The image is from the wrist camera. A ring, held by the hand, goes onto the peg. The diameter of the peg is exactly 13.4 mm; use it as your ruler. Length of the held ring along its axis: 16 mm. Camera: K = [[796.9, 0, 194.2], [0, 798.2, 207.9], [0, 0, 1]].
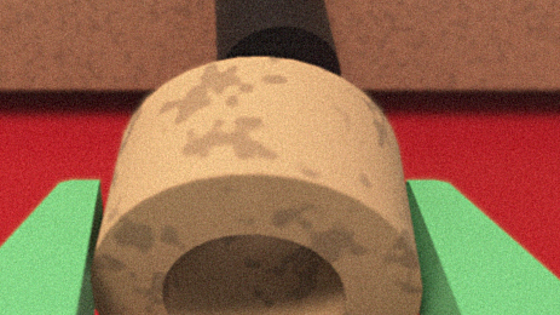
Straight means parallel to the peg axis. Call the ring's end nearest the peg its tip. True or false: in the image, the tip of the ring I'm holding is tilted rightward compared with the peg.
True
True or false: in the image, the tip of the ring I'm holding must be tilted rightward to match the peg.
False
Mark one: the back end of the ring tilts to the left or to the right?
left
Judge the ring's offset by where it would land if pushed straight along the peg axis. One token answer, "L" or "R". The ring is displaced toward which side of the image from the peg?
L
